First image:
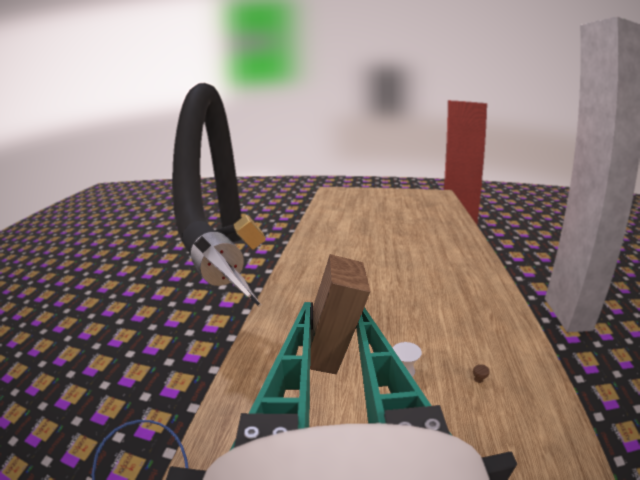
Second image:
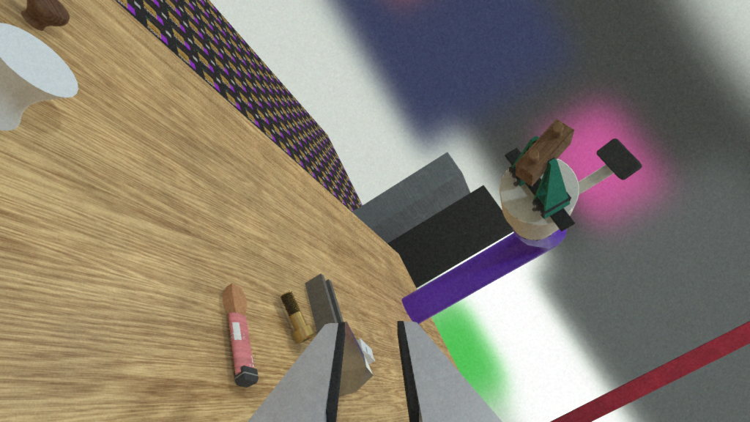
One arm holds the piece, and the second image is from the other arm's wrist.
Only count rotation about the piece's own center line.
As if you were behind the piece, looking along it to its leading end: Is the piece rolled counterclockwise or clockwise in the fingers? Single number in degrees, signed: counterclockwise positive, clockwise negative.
-17

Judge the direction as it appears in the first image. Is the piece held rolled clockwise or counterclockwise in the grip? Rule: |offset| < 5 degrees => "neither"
Clockwise
